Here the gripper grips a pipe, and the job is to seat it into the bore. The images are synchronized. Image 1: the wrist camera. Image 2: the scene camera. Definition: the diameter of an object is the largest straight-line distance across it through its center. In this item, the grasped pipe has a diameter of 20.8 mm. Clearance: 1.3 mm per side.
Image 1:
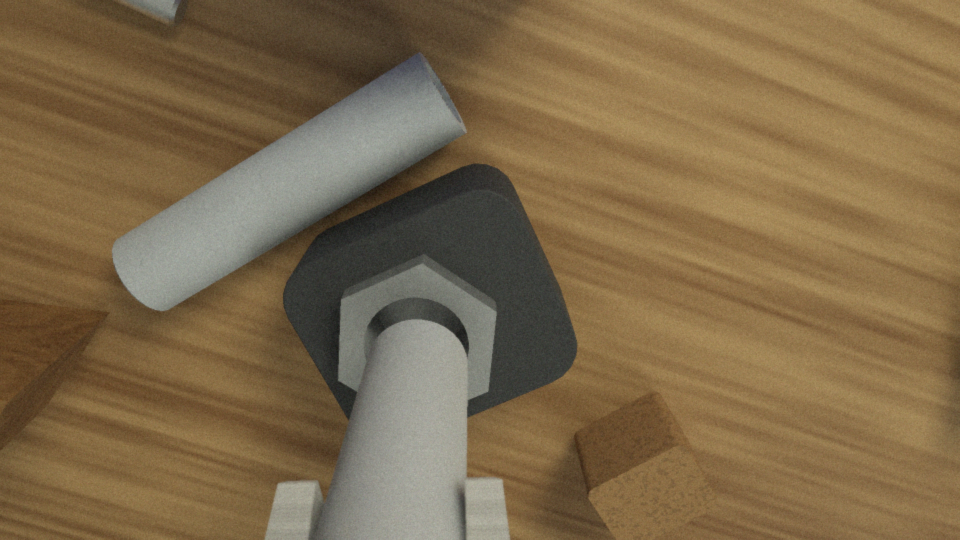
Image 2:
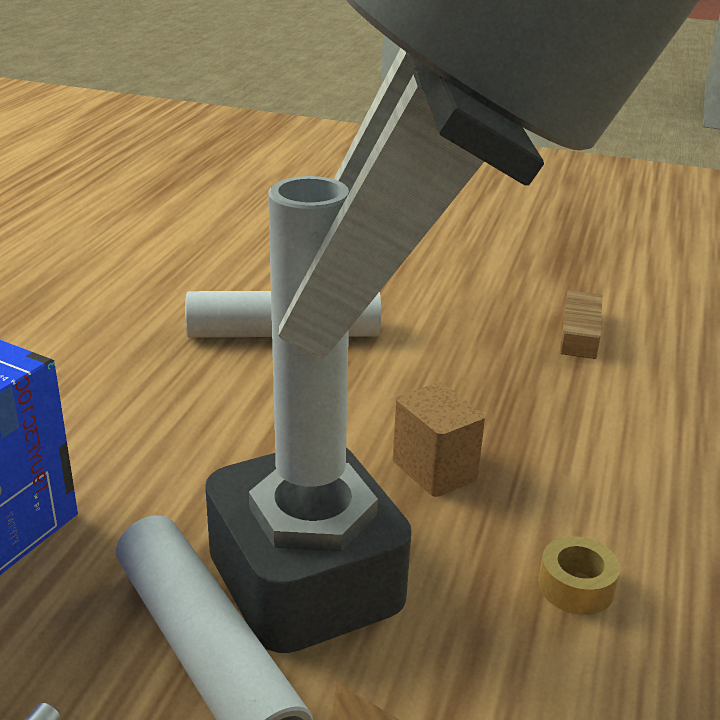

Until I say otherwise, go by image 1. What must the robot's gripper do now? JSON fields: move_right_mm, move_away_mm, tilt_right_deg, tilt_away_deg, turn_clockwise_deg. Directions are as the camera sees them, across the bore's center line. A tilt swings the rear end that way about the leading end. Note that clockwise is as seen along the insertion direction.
{"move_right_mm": -0.9, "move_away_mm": 0.9, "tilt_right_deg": 0, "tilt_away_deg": 0, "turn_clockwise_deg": 0}
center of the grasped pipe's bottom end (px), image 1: [417, 365]
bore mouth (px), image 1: [416, 346]
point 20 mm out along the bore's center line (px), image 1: [409, 390]
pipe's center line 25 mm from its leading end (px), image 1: [408, 428]
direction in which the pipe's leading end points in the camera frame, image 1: [-0.01, -0.33, 0.95]
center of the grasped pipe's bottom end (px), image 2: [310, 464]
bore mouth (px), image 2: [313, 495]
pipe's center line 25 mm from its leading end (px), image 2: [310, 394]
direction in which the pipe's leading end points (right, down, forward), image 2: [-0.02, 0.85, 0.52]
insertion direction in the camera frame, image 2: [-0.03, 0.85, 0.52]
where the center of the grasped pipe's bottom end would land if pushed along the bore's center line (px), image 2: [310, 493]
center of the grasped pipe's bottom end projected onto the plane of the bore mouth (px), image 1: [420, 343]
